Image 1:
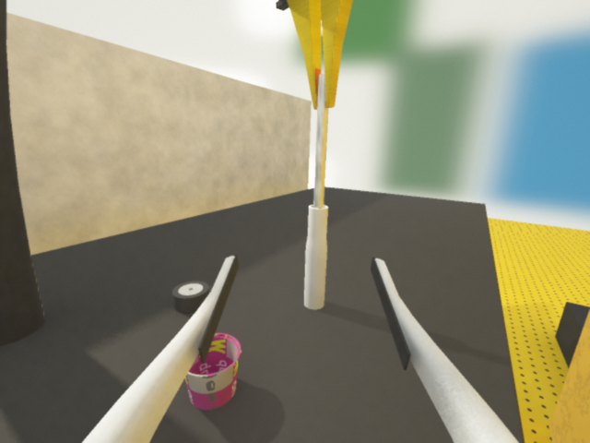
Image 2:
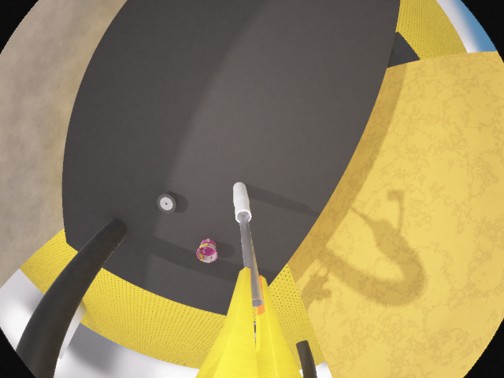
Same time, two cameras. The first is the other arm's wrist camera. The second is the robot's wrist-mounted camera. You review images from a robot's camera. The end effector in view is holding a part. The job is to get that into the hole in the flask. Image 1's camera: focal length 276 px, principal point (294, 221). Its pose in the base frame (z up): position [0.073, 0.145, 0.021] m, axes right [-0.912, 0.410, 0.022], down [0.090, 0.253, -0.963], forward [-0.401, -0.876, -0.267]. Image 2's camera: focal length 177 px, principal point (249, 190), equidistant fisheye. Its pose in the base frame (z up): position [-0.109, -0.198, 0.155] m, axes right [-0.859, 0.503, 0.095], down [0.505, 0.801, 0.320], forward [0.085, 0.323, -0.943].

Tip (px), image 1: (318, 207)
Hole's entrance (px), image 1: (318, 206)
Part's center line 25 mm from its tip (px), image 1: (319, 183)
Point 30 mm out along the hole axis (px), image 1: (319, 178)
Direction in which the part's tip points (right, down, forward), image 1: [-0.02, 0.96, 0.27]
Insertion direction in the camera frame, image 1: [-0.02, 0.96, 0.27]
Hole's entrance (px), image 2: (243, 216)
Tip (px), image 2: (243, 218)
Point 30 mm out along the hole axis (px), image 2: (245, 229)
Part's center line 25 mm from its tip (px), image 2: (245, 229)
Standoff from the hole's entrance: 0.0 cm
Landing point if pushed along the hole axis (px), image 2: (243, 218)
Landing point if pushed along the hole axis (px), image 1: (318, 207)
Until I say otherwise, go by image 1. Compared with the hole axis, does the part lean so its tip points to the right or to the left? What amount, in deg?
0 deg
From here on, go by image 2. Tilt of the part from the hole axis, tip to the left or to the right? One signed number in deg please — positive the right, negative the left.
0
